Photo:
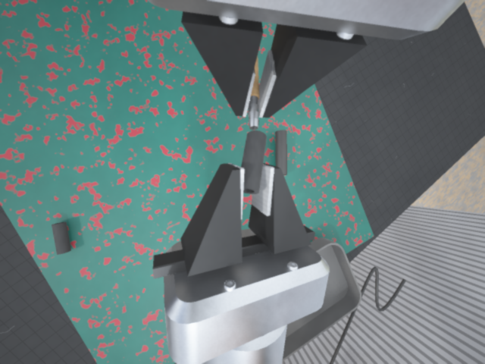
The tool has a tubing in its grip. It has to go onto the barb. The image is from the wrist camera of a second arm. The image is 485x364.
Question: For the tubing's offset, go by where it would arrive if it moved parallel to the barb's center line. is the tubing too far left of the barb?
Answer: no

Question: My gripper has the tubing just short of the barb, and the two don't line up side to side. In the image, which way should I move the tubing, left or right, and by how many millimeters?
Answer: Left, 1.4 mm

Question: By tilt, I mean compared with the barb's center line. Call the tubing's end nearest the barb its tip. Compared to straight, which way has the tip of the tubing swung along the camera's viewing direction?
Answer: Away from the camera

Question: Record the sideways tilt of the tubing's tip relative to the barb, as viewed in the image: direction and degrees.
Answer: Right, 10°

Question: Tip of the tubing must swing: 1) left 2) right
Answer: 1
